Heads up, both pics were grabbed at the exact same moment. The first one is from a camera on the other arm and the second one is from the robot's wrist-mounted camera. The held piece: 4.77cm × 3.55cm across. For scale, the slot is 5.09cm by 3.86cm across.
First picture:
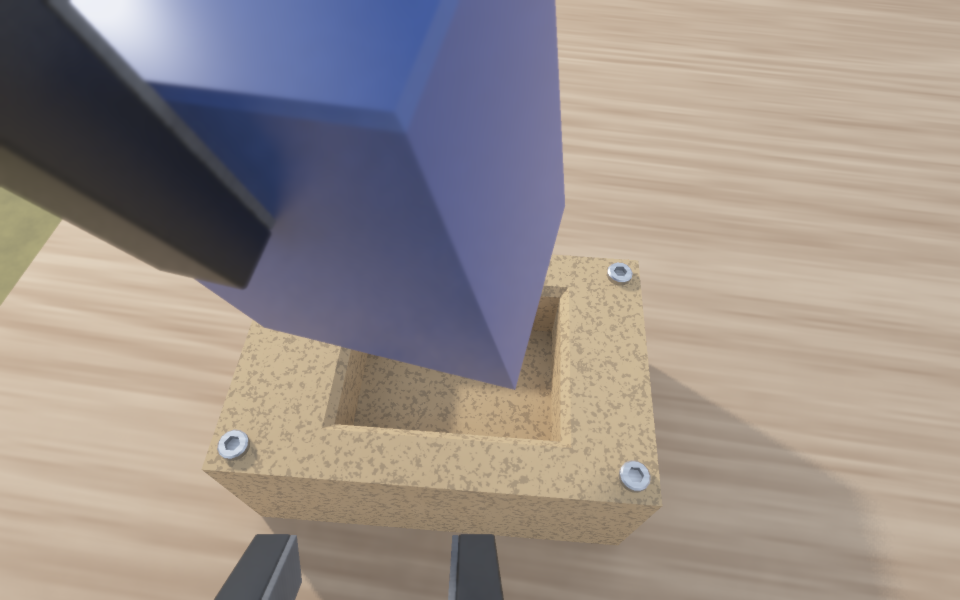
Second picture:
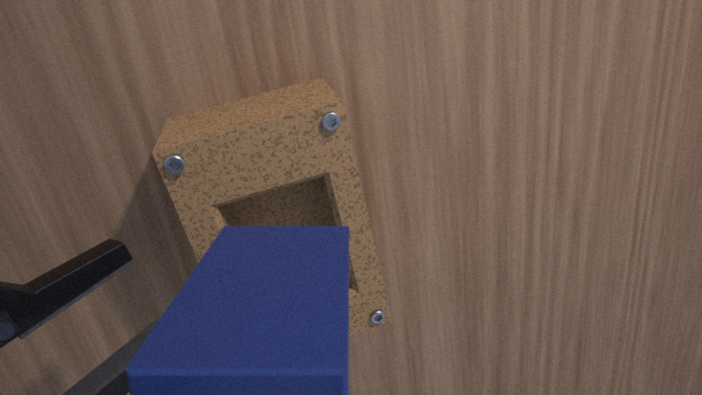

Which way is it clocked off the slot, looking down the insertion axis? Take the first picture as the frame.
Clockwise
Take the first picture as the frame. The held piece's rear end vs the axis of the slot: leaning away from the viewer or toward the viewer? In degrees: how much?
9 deg toward
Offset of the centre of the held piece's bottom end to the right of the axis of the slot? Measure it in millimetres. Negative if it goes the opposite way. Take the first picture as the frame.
-6.7
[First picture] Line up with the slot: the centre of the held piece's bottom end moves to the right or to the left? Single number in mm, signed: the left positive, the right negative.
-6.7
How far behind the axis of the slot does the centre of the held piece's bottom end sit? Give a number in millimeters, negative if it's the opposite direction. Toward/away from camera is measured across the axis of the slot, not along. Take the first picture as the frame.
-1.3
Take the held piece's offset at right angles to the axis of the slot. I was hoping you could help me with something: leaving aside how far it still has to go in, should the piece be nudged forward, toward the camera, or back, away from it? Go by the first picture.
back
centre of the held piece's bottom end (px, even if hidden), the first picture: (415, 268)
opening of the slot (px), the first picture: (455, 352)
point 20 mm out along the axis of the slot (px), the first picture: (453, 307)
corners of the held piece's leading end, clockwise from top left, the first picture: (338, 174), (559, 210), (512, 385), (272, 326)
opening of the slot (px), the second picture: (290, 253)
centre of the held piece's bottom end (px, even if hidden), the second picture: (290, 299)
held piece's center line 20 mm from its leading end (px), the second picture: (281, 337)
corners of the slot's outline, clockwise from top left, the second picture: (217, 209), (324, 178), (353, 291), (259, 321)
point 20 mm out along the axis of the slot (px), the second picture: (296, 283)
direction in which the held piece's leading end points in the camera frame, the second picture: [0.00, -0.30, 0.95]
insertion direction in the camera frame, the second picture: [-0.22, -0.40, 0.89]
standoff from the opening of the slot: 36.4 mm
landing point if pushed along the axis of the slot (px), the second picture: (279, 241)
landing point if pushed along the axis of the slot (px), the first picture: (427, 359)
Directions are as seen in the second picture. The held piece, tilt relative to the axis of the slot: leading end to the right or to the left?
right
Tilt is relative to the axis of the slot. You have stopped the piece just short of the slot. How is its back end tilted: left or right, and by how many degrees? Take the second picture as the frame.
Left, 12°
